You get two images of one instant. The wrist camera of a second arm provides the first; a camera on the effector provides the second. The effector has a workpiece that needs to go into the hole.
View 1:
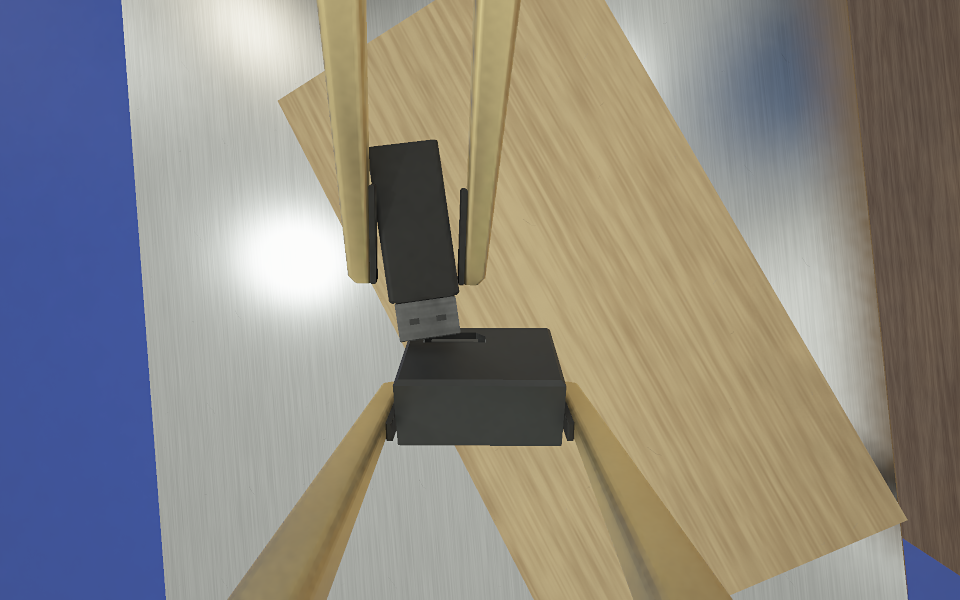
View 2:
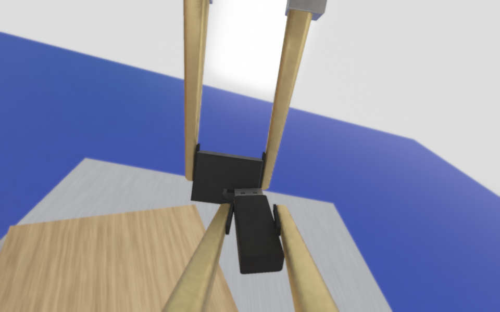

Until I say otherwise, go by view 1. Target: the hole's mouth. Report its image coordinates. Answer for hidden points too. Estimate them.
[454, 337]

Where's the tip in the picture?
[430, 337]

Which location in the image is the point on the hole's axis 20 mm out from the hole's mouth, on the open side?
[452, 258]

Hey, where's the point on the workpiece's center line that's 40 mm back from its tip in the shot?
[406, 166]

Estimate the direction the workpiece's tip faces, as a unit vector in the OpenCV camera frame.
[0.14, 0.99, 0.03]

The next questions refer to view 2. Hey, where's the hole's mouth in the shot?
[236, 195]

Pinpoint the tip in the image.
[247, 191]

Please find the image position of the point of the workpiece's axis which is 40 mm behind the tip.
[260, 255]

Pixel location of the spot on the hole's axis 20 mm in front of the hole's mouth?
[236, 207]

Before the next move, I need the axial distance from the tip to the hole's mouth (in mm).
2 mm

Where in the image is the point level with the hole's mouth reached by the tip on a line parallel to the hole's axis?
[247, 190]

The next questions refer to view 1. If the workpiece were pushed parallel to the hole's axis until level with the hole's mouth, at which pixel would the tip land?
[431, 343]

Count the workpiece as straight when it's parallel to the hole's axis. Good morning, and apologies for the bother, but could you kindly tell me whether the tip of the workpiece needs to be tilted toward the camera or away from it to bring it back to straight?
Away

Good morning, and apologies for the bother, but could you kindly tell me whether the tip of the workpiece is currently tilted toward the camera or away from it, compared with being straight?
Toward

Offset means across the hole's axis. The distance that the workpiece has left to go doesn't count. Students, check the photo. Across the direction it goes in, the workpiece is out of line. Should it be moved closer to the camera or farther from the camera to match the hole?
Farther

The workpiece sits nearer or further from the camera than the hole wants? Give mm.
Nearer, 3 mm.

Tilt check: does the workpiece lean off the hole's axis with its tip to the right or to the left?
Right

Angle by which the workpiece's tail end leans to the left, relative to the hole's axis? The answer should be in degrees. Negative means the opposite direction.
6

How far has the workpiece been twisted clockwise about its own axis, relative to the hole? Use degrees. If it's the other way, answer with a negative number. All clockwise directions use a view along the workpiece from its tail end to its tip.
-7
